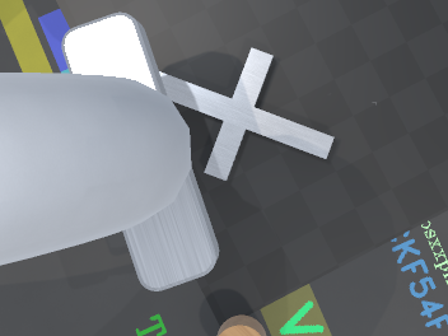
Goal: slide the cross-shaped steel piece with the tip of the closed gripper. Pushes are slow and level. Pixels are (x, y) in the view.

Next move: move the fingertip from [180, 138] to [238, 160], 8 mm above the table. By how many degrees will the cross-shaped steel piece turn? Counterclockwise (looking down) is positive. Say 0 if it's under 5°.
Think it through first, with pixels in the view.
In the view, it goes mostly right.
The center of mass is at [239, 114].
The push's line passes below the center of mass.
Pushing right, below the center of mass, turns it counterclockwise.
Answer: 28
